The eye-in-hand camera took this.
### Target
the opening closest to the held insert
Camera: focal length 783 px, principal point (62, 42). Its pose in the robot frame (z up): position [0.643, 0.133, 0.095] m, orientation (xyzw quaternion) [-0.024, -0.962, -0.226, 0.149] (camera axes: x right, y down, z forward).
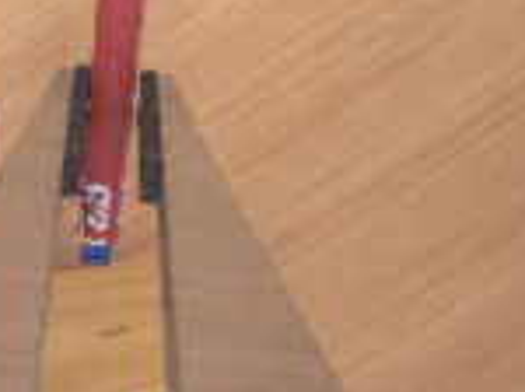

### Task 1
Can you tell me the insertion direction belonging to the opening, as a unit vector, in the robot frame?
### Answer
[0.03, 1.00, 0.00]
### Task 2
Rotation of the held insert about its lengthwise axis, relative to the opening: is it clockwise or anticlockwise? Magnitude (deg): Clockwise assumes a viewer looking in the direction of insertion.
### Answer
Can't tell exactly from this view: somewhere between 48° clockwise and 12° clockwise. A closer look or another angle would help.
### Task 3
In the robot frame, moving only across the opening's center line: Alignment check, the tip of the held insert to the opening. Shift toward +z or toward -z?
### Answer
+z
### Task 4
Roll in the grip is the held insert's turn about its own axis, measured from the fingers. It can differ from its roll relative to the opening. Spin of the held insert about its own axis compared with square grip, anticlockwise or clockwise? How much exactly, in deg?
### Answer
Can't tell exactly from this view: probably between 12° clockwise and 23° anticlockwise. I'd look again from closer, or from another side.
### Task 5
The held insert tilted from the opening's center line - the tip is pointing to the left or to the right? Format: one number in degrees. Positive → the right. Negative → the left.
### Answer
-1
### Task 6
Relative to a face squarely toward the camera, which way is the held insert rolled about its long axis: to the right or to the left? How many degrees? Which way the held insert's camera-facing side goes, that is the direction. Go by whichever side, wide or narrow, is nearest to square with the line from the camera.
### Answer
Unclear from this view: somewhere between 13° left and 22° right. A closer look or another angle would help.
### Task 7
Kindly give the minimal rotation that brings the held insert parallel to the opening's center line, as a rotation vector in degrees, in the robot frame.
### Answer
[-1, 0, 1]
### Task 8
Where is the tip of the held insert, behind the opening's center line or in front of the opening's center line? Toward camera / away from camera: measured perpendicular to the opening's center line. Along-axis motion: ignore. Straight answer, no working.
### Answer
behind
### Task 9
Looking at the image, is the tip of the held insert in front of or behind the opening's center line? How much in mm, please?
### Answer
behind, 7.5 mm
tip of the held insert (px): (95, 262)
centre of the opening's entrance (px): (113, 331)
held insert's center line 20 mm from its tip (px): (106, 149)
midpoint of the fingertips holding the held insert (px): (114, 88)
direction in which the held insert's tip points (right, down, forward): [-0.06, 0.91, 0.42]
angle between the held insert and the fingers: 92°
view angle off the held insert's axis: 50°
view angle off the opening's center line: 44°
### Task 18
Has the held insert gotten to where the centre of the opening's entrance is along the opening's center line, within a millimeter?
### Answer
no
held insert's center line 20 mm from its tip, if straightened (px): (104, 150)
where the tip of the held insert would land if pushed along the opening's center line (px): (92, 291)
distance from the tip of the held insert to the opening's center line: 8.3 mm
